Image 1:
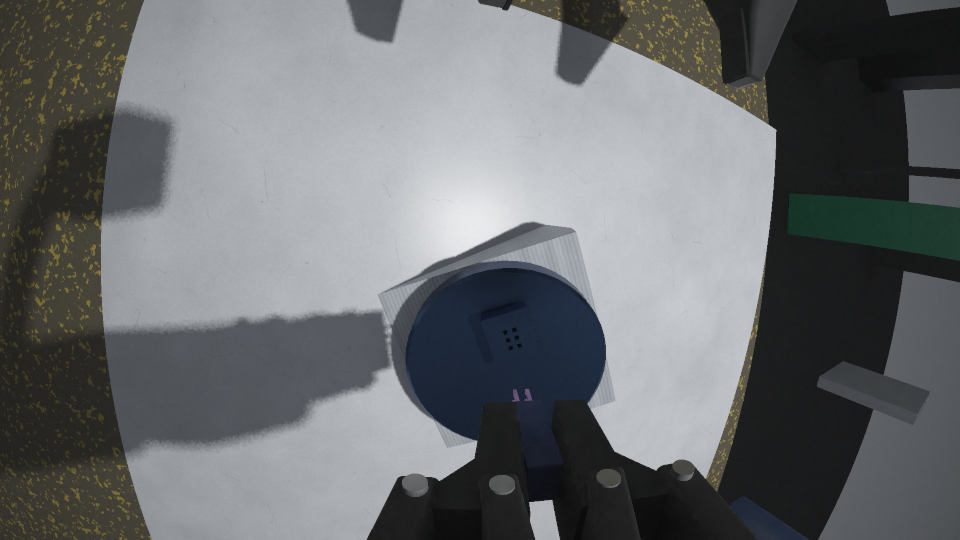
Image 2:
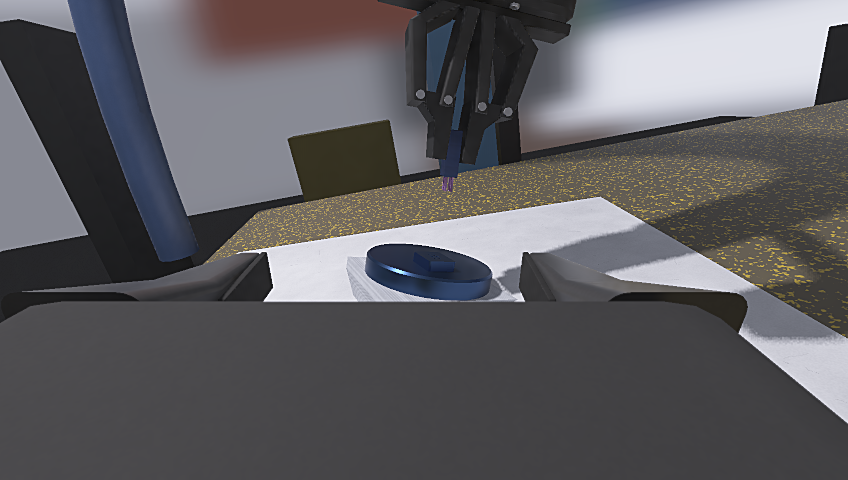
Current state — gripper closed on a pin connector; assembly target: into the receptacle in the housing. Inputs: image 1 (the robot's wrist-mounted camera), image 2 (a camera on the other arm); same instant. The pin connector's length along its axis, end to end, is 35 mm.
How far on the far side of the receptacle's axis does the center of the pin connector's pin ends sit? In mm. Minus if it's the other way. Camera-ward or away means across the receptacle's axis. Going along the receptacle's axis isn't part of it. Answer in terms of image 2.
0
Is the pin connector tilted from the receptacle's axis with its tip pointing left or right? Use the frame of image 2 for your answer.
right
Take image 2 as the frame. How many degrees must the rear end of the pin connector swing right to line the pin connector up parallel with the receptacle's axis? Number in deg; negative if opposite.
3
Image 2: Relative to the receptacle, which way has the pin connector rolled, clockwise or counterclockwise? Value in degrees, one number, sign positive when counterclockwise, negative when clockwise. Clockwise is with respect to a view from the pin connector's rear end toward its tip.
-18
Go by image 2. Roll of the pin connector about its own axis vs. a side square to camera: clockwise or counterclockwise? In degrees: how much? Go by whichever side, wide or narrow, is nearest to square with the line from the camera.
Can't tell exactly from this view: probably between 5 degrees counterclockwise and 40 degrees counterclockwise. A closer look or another angle would help.
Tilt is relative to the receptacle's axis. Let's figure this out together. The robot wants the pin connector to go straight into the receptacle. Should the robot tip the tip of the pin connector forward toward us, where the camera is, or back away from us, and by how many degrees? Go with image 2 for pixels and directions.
Forward toward us, 2 degrees.
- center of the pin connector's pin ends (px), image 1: (520, 401)
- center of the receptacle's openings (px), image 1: (512, 339)
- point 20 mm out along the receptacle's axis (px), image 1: (516, 365)
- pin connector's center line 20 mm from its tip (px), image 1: (532, 443)
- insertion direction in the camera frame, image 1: [0.00, -0.28, 0.96]
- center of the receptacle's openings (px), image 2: (434, 256)
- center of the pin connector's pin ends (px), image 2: (446, 190)
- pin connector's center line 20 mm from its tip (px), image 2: (450, 156)
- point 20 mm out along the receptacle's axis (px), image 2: (440, 224)
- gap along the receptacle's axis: 41 mm
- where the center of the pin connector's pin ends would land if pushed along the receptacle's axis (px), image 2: (435, 256)
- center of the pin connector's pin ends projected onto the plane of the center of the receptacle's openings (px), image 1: (510, 339)
